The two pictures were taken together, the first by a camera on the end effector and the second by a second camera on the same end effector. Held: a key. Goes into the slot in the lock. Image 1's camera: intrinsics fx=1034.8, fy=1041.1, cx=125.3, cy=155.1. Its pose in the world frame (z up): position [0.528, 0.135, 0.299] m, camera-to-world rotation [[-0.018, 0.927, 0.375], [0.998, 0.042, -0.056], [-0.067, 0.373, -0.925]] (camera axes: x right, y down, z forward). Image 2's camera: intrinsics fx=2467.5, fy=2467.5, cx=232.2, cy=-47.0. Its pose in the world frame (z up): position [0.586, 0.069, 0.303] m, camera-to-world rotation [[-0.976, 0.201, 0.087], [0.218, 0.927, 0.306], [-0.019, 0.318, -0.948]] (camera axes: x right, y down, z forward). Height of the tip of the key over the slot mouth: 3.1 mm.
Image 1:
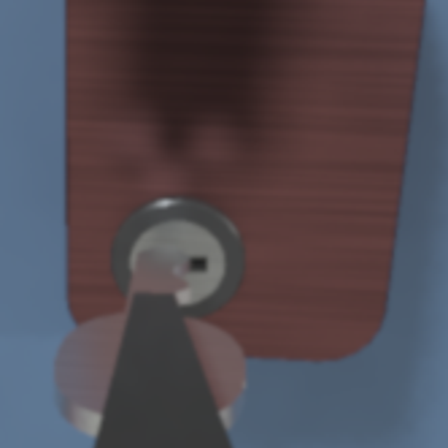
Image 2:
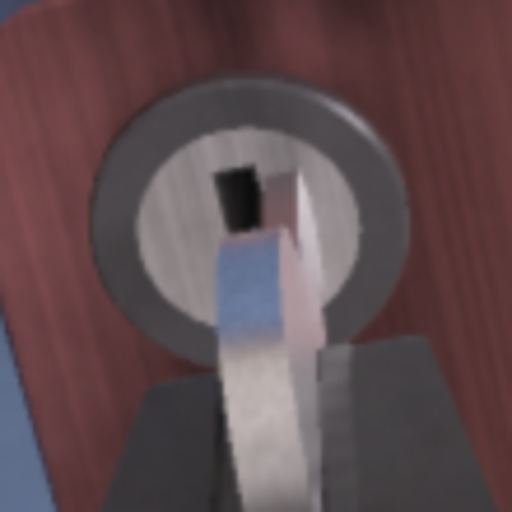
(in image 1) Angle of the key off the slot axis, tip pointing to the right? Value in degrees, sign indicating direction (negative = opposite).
2
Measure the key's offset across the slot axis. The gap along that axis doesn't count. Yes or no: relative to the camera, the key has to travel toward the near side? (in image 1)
No
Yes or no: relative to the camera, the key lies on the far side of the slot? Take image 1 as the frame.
No
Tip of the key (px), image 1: [166, 252]
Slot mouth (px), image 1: [177, 263]
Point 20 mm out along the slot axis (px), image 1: [174, 332]
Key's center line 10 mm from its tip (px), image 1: [161, 284]
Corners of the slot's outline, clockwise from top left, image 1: [148, 253], [207, 256], [207, 273], [147, 270]
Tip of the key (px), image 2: [295, 216]
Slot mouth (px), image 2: [248, 231]
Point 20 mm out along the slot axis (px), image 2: [244, 379]
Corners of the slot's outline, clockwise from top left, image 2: [211, 172], [255, 163], [285, 289], [242, 297]
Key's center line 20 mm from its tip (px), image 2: [295, 356]
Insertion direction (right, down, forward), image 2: [0.02, -0.32, 0.95]
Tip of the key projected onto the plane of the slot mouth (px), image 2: [295, 196]
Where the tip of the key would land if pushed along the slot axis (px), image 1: [166, 242]
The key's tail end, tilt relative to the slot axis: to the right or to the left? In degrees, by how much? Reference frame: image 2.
0 degrees
